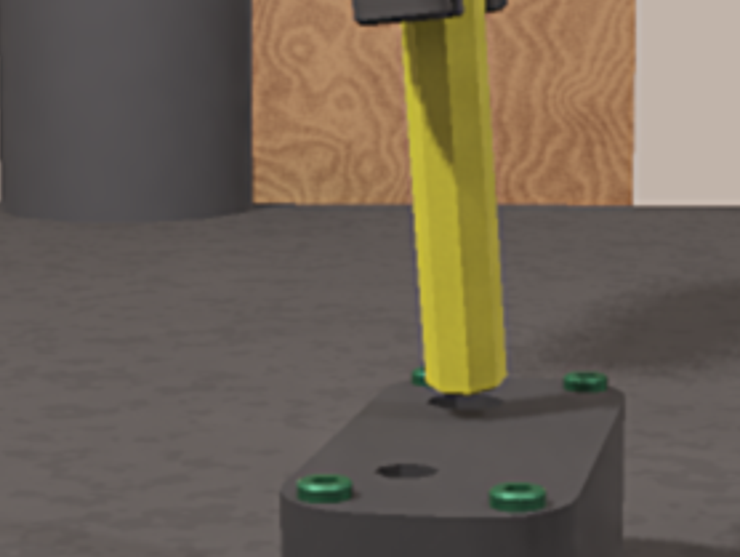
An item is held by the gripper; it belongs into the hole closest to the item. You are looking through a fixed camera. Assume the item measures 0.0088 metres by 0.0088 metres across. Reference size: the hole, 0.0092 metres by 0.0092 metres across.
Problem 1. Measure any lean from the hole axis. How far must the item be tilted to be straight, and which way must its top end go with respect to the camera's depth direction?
9 degrees, top end away from the camera
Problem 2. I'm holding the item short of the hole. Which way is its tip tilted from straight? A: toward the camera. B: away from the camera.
B
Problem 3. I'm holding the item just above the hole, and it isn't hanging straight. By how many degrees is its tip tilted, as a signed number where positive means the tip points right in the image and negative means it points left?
4°
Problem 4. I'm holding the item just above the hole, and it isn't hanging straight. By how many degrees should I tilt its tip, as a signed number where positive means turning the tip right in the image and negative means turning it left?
-4°
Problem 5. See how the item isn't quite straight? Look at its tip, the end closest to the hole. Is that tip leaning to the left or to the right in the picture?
Right
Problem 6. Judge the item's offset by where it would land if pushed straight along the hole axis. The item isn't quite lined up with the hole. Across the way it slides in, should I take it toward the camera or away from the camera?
away
